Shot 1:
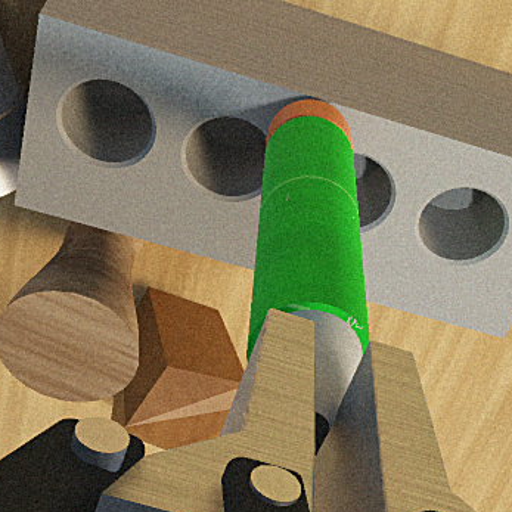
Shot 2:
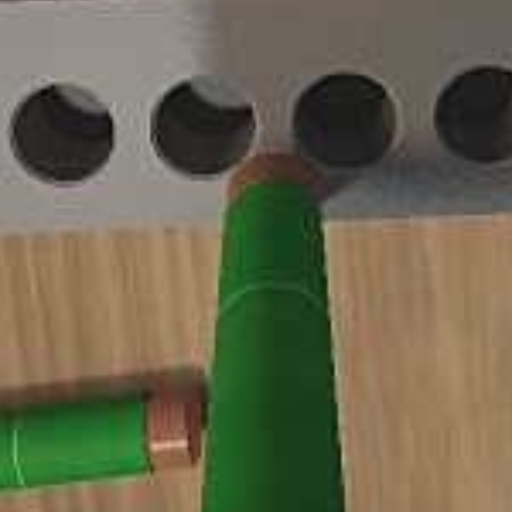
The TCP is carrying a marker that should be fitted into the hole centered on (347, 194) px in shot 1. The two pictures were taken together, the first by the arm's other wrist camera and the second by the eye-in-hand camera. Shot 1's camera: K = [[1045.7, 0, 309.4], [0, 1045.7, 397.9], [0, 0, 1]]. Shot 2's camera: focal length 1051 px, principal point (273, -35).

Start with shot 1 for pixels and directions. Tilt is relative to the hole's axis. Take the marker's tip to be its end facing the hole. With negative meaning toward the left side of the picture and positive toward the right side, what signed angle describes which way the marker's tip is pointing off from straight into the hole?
-2.0°

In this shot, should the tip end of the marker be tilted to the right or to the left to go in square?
It should be tilted to the right.

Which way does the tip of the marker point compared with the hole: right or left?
Left

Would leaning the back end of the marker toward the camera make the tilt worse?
Yes

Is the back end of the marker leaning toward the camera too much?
Yes

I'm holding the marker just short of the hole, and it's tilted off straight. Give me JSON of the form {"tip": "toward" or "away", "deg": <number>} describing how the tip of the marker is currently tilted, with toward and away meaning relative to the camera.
{"tip": "away", "deg": 8.0}

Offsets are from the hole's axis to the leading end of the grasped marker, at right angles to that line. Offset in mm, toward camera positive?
13.4 mm

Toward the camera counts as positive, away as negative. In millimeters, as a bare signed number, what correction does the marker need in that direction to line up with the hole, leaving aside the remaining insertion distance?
-13.4

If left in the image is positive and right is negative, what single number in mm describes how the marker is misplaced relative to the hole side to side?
+8.2 mm
